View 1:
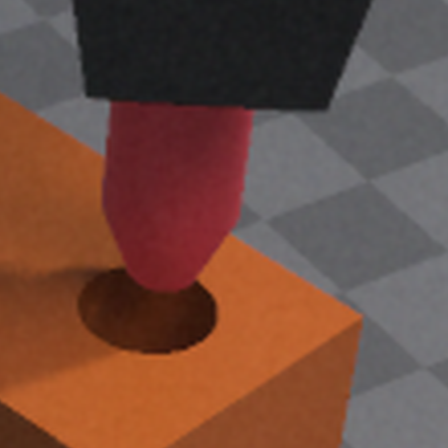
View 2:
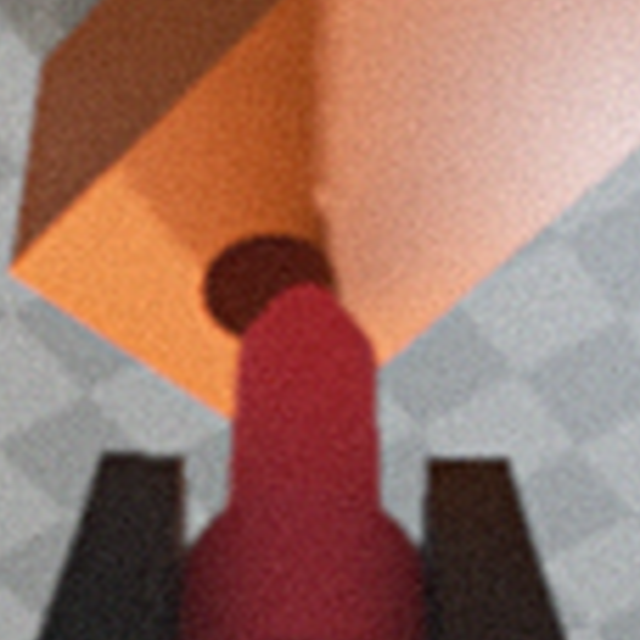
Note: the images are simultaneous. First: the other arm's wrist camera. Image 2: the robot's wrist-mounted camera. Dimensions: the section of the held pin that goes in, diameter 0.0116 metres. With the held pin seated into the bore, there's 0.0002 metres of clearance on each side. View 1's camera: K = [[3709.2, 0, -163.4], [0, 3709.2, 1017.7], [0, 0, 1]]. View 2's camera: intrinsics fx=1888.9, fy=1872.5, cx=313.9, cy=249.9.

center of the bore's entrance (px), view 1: (148, 308)
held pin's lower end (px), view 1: (163, 267)
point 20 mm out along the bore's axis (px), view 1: (172, 109)
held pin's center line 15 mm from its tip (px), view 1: (180, 124)
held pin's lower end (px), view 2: (307, 313)
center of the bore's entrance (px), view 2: (270, 290)
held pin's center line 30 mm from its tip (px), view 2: (303, 559)
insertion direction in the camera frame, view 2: [-0.05, -0.56, 0.82]
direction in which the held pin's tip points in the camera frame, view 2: [0.01, -0.56, 0.83]
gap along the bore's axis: 2.0 mm
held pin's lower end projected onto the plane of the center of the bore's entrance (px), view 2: (306, 299)
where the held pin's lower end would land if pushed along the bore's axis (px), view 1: (160, 286)

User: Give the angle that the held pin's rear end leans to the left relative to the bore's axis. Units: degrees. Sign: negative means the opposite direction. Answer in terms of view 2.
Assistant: 3.0

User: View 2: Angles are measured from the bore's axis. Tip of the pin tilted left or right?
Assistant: Right

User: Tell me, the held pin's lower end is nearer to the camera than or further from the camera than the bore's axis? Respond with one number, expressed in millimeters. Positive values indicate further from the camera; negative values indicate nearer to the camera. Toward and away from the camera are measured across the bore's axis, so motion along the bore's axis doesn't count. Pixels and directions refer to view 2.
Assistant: 1.2

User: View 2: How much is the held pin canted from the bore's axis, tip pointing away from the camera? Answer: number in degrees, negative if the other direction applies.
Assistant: 0.6

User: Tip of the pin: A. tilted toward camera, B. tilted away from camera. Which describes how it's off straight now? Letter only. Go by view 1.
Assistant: B

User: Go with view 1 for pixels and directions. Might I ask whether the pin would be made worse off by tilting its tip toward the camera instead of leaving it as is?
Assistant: No

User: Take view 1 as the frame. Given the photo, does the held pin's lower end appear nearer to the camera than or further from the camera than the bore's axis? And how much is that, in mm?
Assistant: further, 3.1 mm

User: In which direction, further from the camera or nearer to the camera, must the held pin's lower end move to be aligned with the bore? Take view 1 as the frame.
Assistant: nearer
